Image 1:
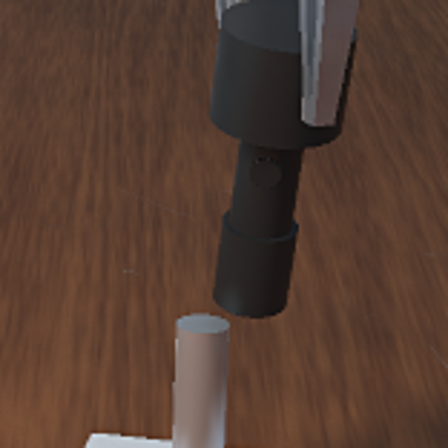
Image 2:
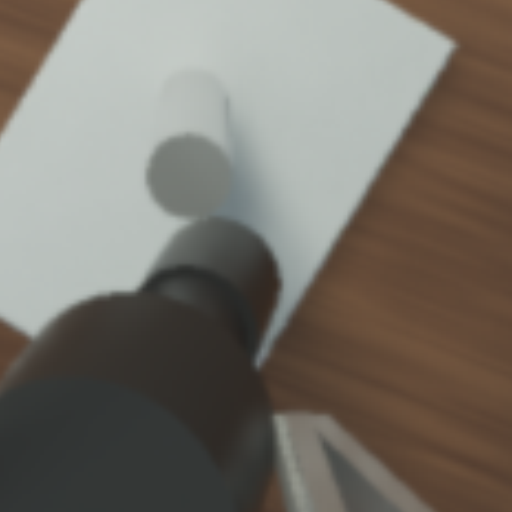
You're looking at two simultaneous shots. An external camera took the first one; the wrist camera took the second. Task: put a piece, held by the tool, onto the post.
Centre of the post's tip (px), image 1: (203, 323)
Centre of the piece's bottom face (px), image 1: (249, 299)
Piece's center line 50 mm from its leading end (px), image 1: (278, 99)
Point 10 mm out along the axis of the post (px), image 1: (204, 281)
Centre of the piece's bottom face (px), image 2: (219, 278)
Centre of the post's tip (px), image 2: (188, 176)
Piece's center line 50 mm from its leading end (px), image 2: (129, 447)
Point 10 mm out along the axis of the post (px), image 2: (187, 198)
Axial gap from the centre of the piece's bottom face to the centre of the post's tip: 2.9 mm
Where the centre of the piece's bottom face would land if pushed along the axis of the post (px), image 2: (219, 271)
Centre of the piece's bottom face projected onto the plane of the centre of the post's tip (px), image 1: (248, 311)
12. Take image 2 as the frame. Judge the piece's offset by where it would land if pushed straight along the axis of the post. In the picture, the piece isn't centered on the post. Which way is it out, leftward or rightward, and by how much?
Rightward, 4.4 mm
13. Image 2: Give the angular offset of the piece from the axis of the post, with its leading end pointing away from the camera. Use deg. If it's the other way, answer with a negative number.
-1
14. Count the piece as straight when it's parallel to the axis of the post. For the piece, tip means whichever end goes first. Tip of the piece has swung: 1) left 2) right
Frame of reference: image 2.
2
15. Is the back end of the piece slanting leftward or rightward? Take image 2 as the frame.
It slants leftward.
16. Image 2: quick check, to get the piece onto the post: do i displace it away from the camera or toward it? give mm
toward the camera, 12.7 mm
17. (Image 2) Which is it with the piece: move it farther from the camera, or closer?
Move it closer to the camera, 12.7 mm.
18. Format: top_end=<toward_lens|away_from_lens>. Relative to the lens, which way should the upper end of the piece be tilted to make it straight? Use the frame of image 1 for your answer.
top_end=away_from_lens
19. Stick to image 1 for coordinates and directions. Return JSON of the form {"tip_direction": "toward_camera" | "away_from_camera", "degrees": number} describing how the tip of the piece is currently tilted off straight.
{"tip_direction": "away_from_camera", "degrees": 10}
